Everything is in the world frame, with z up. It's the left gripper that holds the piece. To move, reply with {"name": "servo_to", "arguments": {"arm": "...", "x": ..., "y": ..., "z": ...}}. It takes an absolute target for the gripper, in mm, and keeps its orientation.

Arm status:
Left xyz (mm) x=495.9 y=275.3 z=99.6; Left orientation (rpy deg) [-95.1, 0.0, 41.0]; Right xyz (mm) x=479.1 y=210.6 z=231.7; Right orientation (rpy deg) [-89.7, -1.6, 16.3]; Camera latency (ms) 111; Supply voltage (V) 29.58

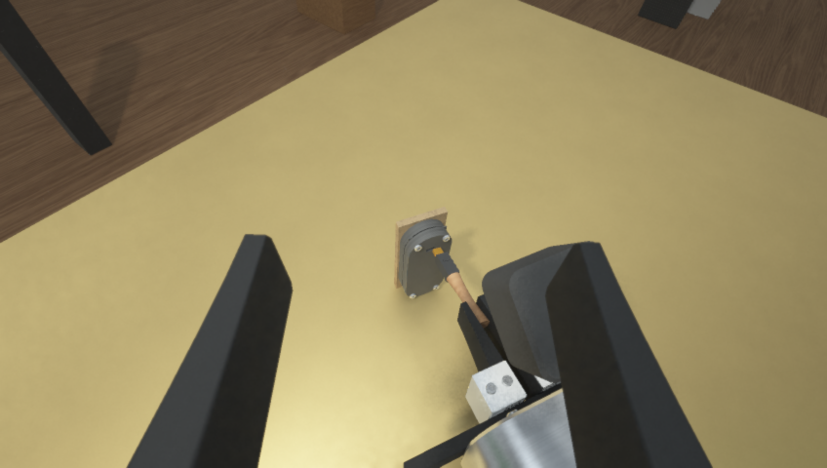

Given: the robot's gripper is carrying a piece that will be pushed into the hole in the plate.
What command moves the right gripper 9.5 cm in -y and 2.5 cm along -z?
{"name": "servo_to", "arguments": {"arm": "right", "x": 479.1, "y": 115.6, "z": 206.7}}

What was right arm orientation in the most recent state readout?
[-89.7, -1.6, 16.3]
